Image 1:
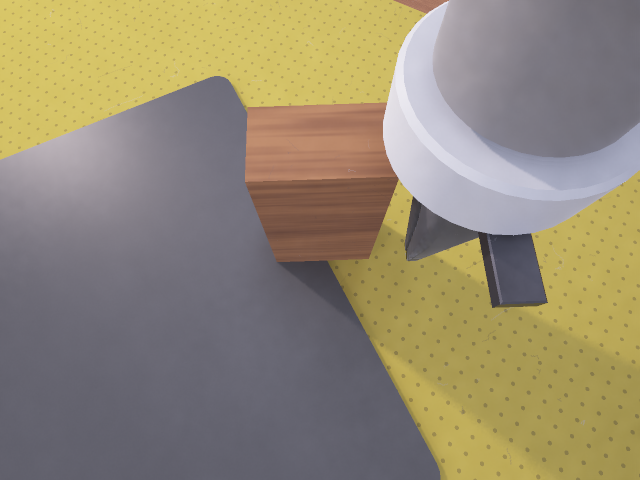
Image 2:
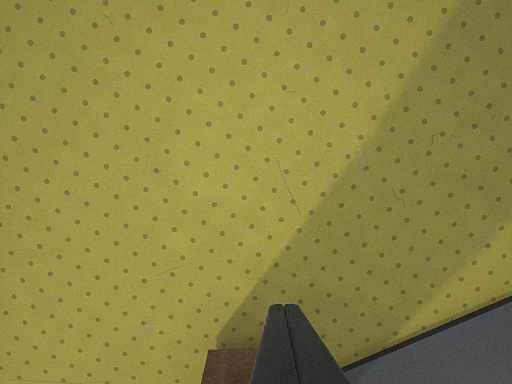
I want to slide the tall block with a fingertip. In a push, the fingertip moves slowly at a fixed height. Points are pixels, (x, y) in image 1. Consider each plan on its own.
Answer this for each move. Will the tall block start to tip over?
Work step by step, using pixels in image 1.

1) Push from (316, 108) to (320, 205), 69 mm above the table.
Center of mass: (321, 199)
The push is 69 mm up, and the edge of the base is 16 mm past the center of mass.
Tipping takes table friction over about 0.2, and most tables have more.
Answer: Yes

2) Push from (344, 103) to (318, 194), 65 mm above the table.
Center of mass: (321, 199)
The push is 65 mm up, and the edge of the base is 17 mm past the center of mass.
Tipping takes table friction over about 0.3, and most tables have more.
Answer: Yes
